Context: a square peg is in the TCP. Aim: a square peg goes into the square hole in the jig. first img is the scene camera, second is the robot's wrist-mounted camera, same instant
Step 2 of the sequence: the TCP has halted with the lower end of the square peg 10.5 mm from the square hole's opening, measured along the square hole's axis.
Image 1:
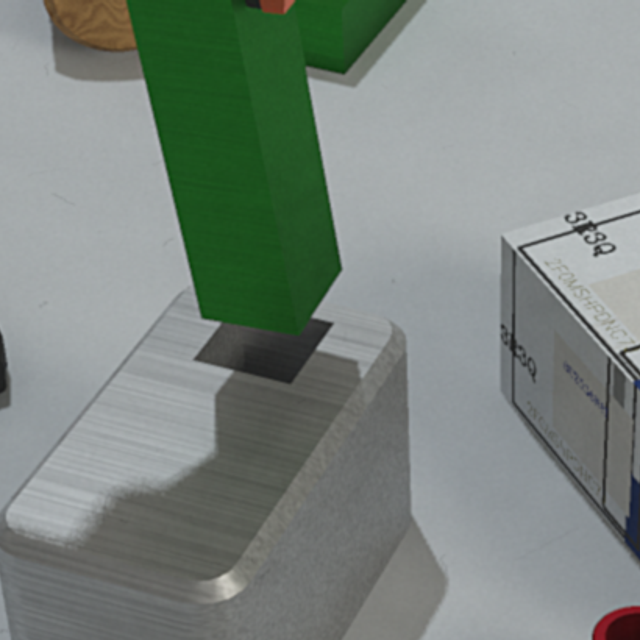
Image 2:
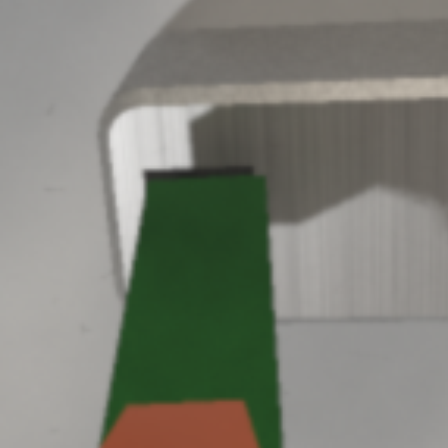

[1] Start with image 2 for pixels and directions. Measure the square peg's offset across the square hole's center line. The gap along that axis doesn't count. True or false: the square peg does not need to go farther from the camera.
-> False
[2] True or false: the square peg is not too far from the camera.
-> True
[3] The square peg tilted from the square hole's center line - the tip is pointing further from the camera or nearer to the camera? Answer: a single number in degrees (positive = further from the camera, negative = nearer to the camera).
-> -3
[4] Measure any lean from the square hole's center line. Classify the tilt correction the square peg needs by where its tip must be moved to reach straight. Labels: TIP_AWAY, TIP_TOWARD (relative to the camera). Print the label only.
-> TIP_AWAY
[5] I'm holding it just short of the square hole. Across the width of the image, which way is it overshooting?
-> To the right.
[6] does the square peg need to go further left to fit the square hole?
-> yes
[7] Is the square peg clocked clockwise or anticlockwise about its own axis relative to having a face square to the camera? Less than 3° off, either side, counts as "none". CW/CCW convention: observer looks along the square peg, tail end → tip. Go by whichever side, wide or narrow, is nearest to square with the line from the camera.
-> Anticlockwise
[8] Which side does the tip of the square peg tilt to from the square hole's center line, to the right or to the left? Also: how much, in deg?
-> 5° left
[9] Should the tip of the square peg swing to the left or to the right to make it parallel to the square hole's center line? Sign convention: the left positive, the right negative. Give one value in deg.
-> -5
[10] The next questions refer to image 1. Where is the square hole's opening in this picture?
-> (264, 341)
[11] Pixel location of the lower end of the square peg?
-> (272, 294)
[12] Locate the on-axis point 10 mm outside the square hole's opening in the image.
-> (259, 282)
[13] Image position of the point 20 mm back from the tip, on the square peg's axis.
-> (246, 170)
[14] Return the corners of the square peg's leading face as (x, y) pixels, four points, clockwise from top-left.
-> (247, 254), (342, 269), (299, 335), (201, 318)
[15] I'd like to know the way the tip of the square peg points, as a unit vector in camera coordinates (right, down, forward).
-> [0.05, 0.75, 0.66]
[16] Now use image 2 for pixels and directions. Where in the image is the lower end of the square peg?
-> (210, 230)
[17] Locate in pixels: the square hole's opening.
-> (201, 218)
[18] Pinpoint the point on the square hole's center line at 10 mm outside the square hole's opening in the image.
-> (192, 251)
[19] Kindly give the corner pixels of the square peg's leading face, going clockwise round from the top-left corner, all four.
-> (146, 181), (266, 174), (271, 277), (158, 282)
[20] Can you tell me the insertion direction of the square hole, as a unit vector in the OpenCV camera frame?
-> [0.07, -0.38, 0.92]
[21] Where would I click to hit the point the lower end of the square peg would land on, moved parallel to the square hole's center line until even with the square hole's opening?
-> (218, 197)
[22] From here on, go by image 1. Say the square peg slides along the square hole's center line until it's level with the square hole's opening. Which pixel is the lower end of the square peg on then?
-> (277, 356)
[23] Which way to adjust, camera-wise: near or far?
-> Far.
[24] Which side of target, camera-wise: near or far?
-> Near.
